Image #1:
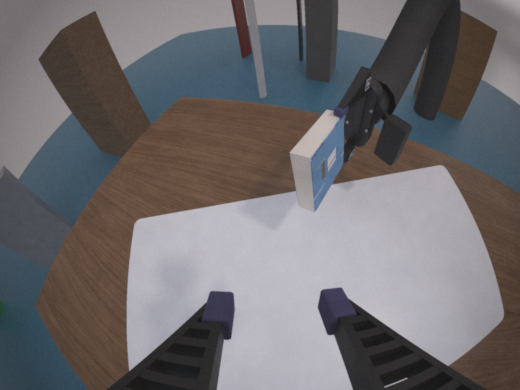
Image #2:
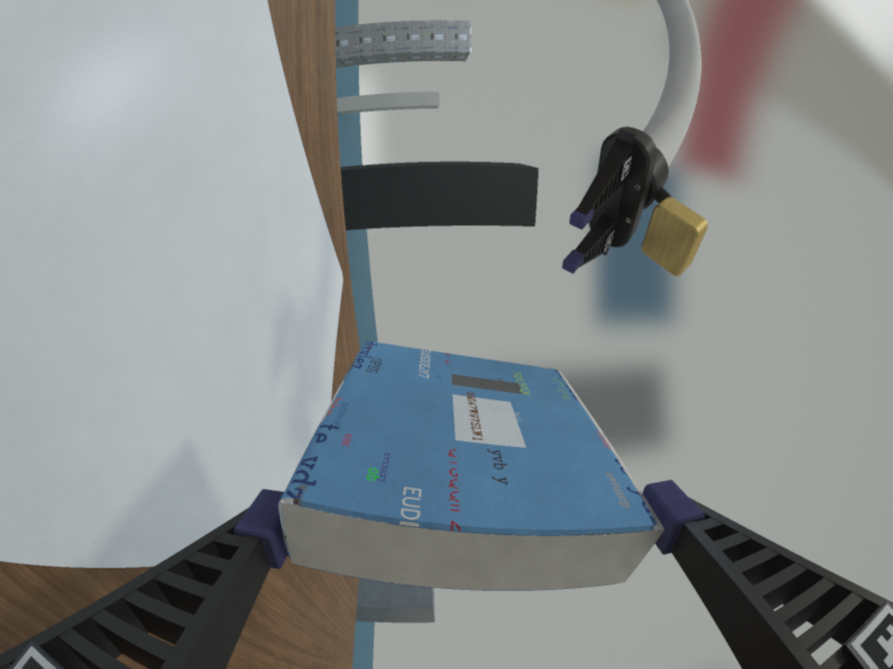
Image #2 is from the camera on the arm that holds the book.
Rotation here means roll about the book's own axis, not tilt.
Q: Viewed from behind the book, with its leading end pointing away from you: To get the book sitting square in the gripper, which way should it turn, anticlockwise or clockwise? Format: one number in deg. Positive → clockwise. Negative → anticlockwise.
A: -9

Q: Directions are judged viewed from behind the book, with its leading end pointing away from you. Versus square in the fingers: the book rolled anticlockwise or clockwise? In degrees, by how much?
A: Clockwise, 9 degrees

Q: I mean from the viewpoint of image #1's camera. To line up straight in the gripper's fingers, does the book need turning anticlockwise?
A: No

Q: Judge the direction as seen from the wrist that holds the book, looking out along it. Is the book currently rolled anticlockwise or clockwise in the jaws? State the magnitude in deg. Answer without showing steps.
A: Clockwise, 9 degrees

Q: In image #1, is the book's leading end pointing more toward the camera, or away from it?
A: Toward
